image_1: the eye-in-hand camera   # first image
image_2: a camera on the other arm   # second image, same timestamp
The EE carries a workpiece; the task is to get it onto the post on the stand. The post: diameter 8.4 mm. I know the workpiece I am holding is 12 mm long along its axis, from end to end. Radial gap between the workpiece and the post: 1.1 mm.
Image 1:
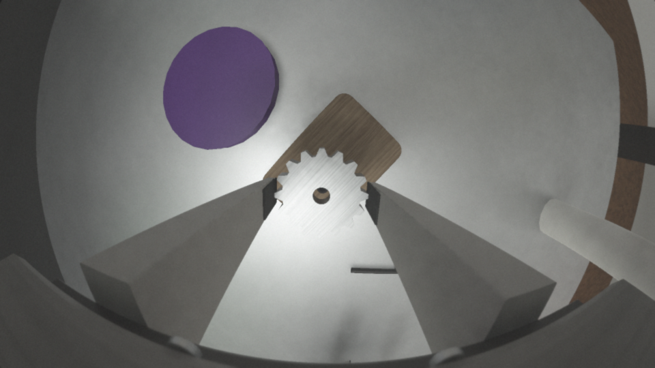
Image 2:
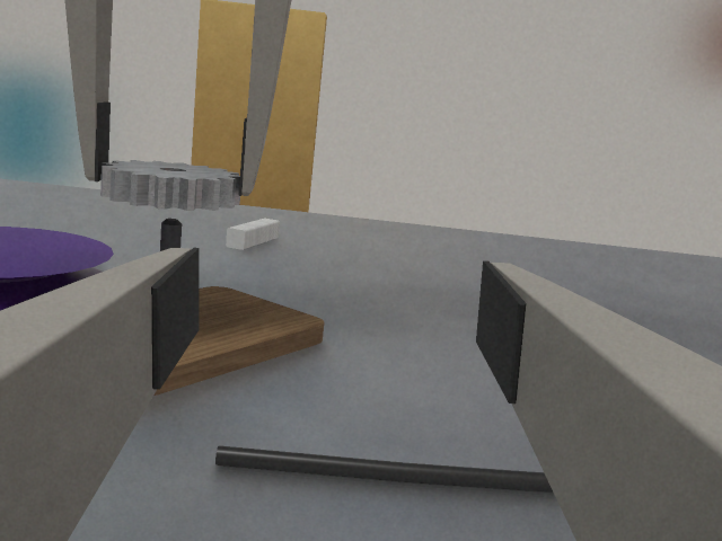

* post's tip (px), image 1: (322, 188)
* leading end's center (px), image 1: (321, 191)
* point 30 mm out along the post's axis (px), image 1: (322, 200)
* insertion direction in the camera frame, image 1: [-0.02, -0.22, 0.98]
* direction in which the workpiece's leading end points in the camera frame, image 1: [-0.02, -0.22, 0.98]
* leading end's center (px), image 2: (171, 198)
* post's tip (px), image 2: (171, 219)
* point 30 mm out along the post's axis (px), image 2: (175, 147)
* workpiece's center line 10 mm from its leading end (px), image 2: (172, 174)
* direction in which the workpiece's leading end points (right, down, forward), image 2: [-0.11, 0.97, 0.23]
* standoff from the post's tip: 8.9 mm
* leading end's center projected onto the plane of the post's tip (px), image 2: (170, 219)
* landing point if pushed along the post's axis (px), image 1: (321, 187)

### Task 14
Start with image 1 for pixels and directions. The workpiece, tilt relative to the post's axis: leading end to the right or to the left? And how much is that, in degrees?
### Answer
0°

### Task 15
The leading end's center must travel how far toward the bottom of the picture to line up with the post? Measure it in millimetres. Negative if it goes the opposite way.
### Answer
0.2
